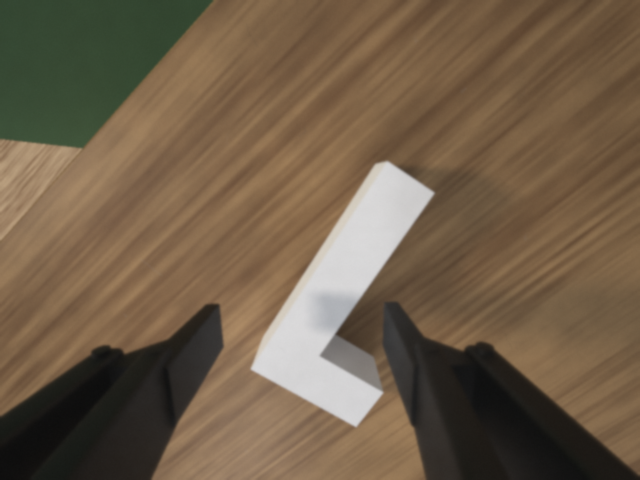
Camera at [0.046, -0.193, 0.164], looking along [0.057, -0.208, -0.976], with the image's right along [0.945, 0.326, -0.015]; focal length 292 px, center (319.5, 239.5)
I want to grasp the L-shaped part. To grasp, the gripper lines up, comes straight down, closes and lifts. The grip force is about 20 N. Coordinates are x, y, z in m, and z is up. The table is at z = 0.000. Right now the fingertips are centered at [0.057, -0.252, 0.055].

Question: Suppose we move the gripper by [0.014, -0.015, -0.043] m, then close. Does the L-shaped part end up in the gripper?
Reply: Yes.

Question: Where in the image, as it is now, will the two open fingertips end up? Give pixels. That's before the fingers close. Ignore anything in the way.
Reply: [264, 318] and [381, 316]

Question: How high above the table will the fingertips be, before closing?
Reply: 0.012 m

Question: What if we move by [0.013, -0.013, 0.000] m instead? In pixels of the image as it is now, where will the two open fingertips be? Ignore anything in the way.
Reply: [243, 361] and [400, 360]

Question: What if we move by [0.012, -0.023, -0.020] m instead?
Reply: [246, 353] and [380, 352]
